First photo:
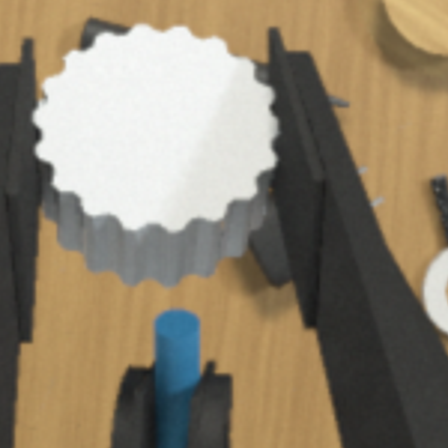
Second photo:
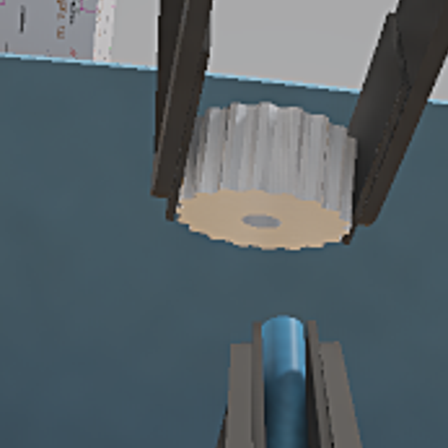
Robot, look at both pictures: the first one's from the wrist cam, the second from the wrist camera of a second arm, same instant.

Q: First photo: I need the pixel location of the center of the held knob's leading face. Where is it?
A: (154, 185)
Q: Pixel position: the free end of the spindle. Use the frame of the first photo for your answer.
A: (176, 323)
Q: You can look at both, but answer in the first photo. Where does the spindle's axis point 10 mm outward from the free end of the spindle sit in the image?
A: (176, 274)
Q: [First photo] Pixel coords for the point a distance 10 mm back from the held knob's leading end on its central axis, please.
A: (156, 149)
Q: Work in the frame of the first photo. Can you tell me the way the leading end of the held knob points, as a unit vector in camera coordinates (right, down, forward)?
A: [0.00, 0.65, 0.76]
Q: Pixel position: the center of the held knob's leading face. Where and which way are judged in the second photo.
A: (261, 221)
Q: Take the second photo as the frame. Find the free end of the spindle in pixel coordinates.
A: (282, 329)
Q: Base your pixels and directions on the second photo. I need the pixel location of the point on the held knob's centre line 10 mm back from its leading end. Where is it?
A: (267, 173)
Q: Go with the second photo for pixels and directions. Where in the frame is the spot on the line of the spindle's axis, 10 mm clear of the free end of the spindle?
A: (280, 286)
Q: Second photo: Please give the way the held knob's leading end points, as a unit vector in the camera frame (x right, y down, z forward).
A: [-0.10, 0.96, -0.27]
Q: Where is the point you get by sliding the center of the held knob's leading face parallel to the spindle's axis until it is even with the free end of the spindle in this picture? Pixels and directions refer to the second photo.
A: (264, 330)
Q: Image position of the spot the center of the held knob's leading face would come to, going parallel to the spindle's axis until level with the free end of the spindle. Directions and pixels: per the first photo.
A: (157, 321)
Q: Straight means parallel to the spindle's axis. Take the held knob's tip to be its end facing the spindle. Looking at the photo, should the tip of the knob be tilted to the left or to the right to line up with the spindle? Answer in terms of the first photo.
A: To the right.
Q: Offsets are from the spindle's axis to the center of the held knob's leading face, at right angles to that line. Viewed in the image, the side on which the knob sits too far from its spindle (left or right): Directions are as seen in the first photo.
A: Left
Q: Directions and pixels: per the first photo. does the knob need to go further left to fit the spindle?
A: no
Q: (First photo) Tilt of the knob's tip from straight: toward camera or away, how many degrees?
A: Away, 25.7°
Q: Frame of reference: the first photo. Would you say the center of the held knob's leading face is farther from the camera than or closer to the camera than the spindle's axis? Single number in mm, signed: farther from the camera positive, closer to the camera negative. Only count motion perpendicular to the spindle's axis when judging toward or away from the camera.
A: 1
